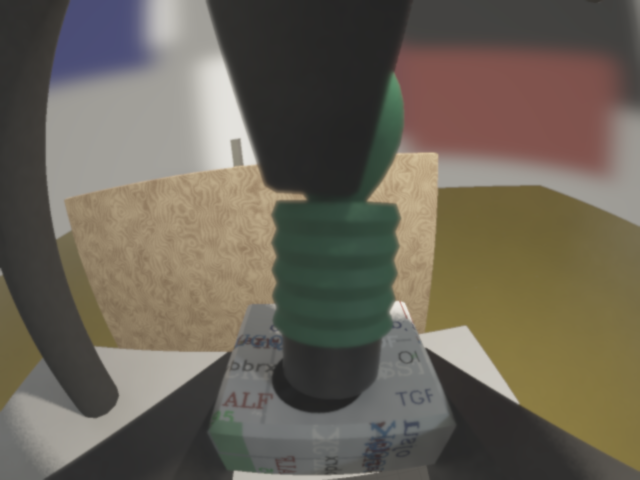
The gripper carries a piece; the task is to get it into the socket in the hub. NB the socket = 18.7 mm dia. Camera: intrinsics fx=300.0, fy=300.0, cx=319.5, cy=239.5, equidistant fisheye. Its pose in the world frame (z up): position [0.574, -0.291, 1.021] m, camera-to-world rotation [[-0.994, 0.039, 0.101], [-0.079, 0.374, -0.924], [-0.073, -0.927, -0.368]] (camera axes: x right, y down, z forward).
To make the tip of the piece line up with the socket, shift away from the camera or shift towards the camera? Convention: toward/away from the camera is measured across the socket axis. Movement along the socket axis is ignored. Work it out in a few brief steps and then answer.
Tip at (330, 371), socket at (318, 376)
Gap along the axis ≈ 2.0 mm
Pushed straight in, it lands at (330, 378)
Its miss has a component of 2.3 px towards the camera
Scale that way ≈ 3.64 px/mm
Offset = 2.3 / 3.64 = 0.6 mm
Answer: away
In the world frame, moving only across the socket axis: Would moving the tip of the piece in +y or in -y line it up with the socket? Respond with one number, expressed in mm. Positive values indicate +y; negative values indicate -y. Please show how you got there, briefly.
Move right ≈ -2.3 mm, along [-1.00, -0.07, -0.07]
Move away from the camera ≈ 0.6 mm, along [0.07, -1.00, -0.01]
y: -2.3 × -0.07 + 0.6 × -1.0 = -0.4 mm
Answer: -0.4
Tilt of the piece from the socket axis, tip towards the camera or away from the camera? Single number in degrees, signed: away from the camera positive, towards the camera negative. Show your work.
If it were straight, the piece would be seen about 44° from end-on
It's seen about 56° from end-on
Its rear end leans 56 - 44 = 12° away from the camera, so its tip points towards the camera
Answer: -12
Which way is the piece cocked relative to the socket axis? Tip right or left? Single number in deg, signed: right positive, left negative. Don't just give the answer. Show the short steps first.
Tip at (330, 371)
30 mm back along its center line: (336, 212)
If it were straight, that would be at (332, 220)
The difference has a component of 5.1 px right
At about 6.54 px/mm, that's 5.1 / 6.54 = 0.8 mm
Its rear end leans asin(0.8 / 30) = 2° that way, so its tip points left
Answer: -2
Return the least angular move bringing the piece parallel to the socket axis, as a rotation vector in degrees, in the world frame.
[-13, 1, -1]
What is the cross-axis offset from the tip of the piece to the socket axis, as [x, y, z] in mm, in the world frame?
[2.4, -0.5, 0.1]
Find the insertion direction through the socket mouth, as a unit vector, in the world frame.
[0.06, 0.01, -1.00]
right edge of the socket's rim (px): (365, 375)
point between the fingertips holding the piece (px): (328, 178)
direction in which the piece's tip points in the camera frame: [-0.02, 0.99, 0.15]
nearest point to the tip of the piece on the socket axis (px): (318, 369)
